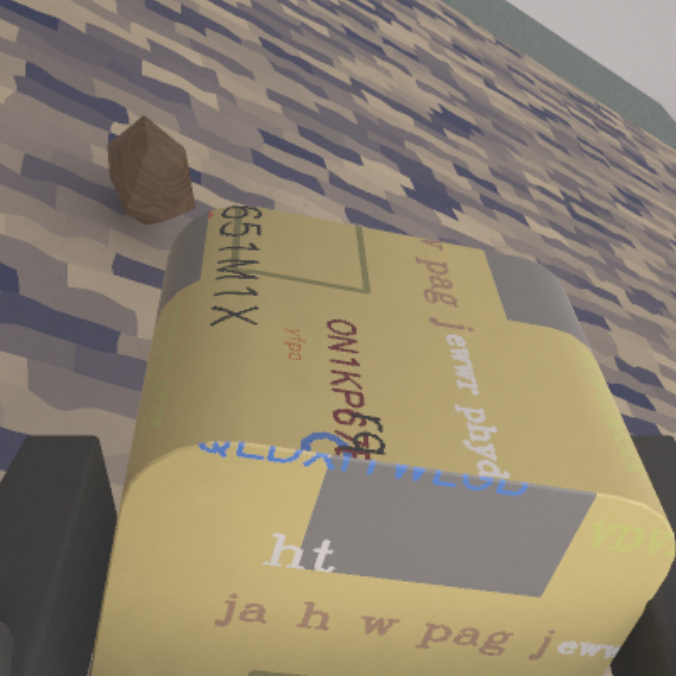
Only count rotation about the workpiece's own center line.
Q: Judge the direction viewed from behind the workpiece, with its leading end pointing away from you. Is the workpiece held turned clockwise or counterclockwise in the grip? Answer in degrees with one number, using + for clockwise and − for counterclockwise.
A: 14.5

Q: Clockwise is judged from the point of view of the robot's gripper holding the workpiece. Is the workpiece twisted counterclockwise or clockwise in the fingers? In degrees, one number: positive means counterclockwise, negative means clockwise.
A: -14.5
